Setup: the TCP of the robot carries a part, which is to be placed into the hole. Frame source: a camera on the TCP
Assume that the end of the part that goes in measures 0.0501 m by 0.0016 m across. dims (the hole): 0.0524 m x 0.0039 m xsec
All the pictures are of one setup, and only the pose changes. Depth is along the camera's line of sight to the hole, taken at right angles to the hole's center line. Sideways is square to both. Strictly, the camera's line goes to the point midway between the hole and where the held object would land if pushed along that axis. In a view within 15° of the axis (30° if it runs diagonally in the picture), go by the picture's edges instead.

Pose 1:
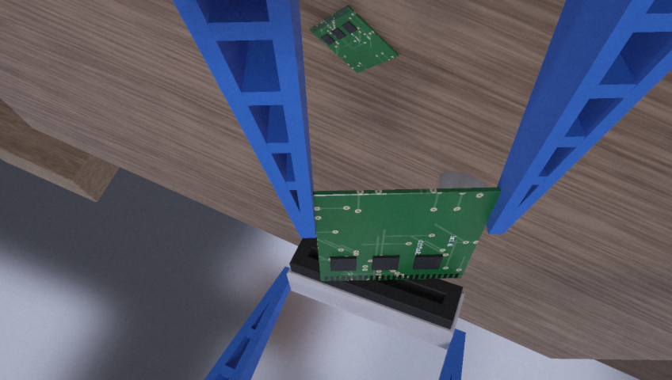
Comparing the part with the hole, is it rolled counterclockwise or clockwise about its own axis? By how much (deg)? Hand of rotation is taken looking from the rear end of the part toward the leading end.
Counterclockwise, 24°

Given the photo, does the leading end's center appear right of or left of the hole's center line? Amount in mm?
Right, 6 mm

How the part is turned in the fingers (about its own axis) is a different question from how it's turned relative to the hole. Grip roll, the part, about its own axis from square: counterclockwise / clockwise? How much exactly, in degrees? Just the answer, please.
0°

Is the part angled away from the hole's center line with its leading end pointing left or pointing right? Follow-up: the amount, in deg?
Left, 2°

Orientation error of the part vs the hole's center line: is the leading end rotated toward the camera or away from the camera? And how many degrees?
Away, 1°
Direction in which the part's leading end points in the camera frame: [0.01, 0.57, 0.82]

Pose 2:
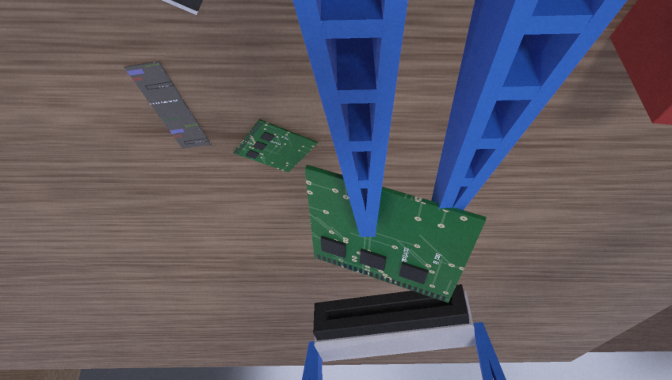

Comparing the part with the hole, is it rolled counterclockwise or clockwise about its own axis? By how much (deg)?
Clockwise, 22°

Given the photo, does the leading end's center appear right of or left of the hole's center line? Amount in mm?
Right, 1 mm

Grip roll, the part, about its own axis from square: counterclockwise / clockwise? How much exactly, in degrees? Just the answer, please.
Clockwise, 22°

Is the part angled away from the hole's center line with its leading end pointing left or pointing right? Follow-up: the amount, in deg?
Left, 10°

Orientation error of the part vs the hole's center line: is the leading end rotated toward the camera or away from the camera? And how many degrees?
Away, 12°
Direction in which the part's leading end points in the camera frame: [0.01, 0.57, 0.82]

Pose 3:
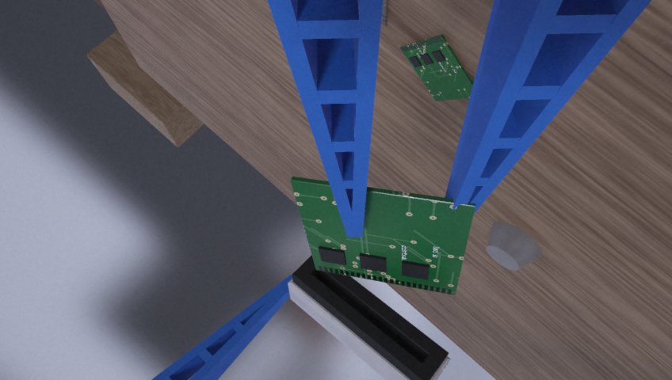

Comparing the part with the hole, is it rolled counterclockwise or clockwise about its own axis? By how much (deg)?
Counterclockwise, 27°

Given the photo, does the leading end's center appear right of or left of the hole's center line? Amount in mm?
Right, 4 mm

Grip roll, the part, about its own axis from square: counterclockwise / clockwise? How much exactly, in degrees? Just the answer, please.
Clockwise, 15°

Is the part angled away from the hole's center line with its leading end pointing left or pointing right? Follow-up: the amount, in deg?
Right, 6°
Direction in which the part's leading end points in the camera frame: [0.10, 0.59, 0.80]

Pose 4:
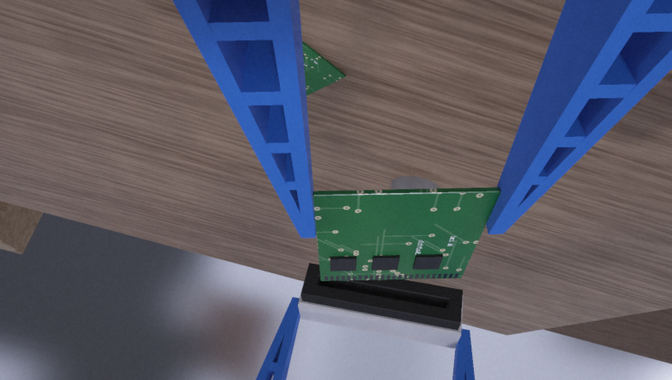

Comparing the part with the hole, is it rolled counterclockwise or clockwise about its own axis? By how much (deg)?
Counterclockwise, 13°

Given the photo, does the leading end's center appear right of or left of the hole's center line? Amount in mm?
Right, 3 mm

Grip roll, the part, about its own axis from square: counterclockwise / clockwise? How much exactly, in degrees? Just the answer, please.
0°

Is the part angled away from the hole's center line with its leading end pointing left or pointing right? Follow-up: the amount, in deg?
Left, 1°

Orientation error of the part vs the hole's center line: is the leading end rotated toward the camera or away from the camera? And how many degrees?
Away, 1°
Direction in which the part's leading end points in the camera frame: [0.01, 0.57, 0.82]

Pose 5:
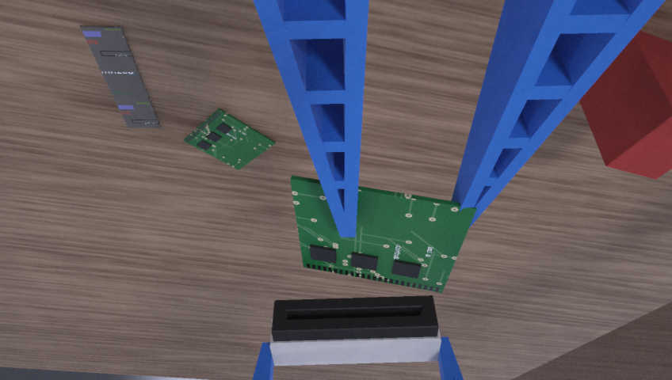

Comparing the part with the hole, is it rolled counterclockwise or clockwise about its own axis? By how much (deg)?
Clockwise, 13°

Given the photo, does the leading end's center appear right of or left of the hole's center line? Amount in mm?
Right, 7 mm

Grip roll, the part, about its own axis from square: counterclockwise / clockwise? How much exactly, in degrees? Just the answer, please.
Clockwise, 13°

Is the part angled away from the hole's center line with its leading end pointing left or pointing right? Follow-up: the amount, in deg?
Left, 2°

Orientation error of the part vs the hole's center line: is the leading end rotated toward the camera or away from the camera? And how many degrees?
Away, 12°
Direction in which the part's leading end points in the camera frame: [0.01, 0.57, 0.82]

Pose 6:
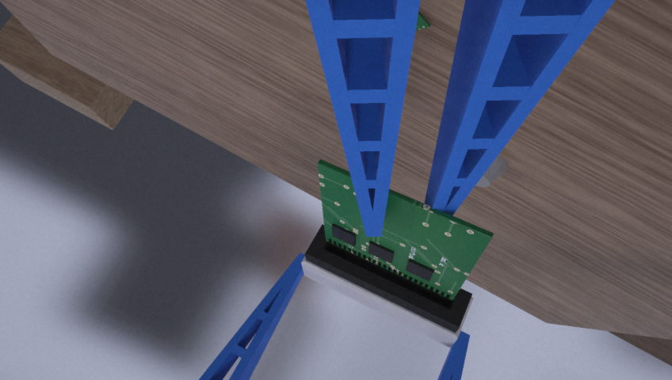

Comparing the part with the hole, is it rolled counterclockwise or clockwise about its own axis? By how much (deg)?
0°

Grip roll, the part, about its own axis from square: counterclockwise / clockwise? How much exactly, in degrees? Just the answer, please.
Clockwise, 28°

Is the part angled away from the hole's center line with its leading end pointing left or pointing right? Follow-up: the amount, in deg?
0°

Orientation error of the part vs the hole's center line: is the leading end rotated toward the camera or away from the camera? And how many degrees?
0°
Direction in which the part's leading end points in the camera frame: [0.03, 0.49, 0.87]

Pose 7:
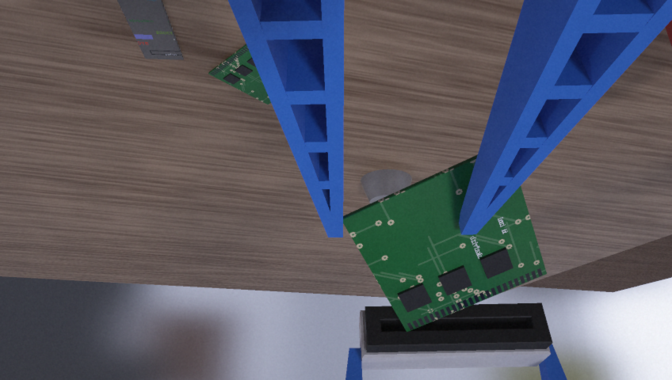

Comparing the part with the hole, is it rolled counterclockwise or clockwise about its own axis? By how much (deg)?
Counterclockwise, 11°

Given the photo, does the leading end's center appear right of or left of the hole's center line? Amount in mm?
Right, 2 mm

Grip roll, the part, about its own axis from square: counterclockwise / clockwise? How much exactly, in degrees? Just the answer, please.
Counterclockwise, 7°

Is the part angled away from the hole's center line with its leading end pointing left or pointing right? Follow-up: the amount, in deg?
Right, 31°

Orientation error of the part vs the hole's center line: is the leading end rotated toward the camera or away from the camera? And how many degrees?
Toward, 1°
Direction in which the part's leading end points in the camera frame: [0.42, 0.74, 0.52]

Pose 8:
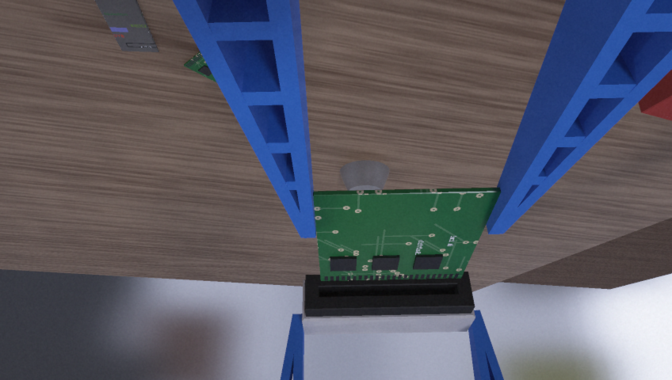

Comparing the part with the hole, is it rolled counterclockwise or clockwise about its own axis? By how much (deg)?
0°

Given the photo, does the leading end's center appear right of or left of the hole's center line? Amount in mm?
0 mm

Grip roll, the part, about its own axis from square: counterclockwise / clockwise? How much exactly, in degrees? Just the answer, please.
0°

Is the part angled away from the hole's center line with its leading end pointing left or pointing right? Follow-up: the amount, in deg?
0°

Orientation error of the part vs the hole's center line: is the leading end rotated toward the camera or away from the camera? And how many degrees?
0°
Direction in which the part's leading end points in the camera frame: [0.01, 0.57, 0.82]
